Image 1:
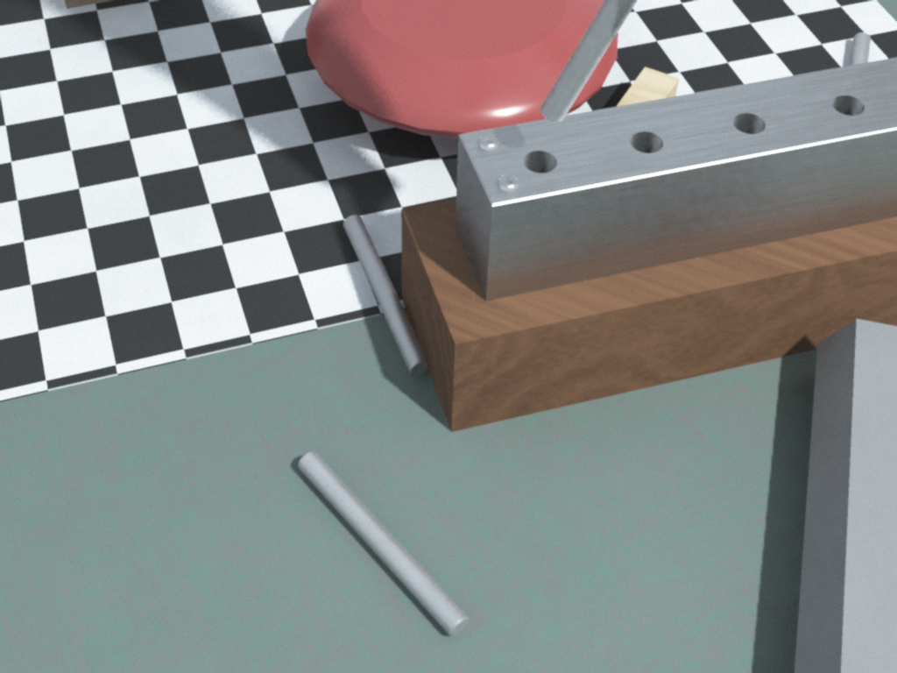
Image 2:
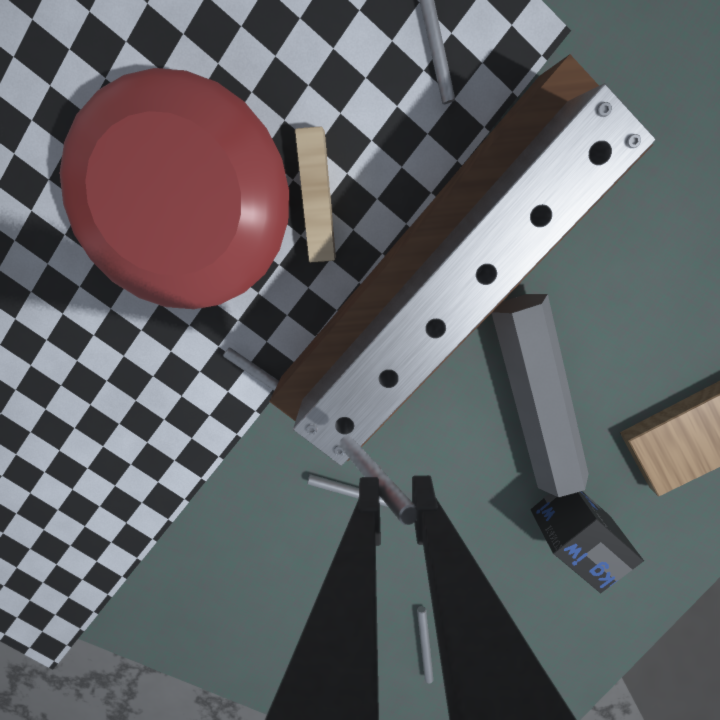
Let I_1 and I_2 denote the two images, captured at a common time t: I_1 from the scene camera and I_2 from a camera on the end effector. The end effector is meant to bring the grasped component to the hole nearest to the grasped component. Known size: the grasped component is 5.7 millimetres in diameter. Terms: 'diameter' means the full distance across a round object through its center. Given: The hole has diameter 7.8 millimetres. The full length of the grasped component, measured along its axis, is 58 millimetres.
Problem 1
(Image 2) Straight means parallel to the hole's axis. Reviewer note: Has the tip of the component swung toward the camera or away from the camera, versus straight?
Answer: The tip has swung 10.1° away from the camera.

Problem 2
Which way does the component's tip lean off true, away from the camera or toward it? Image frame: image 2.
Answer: Away

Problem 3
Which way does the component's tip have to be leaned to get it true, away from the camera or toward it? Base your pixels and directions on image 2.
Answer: Toward

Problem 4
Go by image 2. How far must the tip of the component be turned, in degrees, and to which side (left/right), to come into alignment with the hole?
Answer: 17.9 degrees, right

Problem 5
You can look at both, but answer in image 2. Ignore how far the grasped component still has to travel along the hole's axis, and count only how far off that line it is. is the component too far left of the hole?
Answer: no

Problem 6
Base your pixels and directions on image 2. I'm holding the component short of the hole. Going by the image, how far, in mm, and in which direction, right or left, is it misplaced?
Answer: 1.4 mm, right

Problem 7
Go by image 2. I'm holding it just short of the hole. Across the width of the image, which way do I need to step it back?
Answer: To the left.
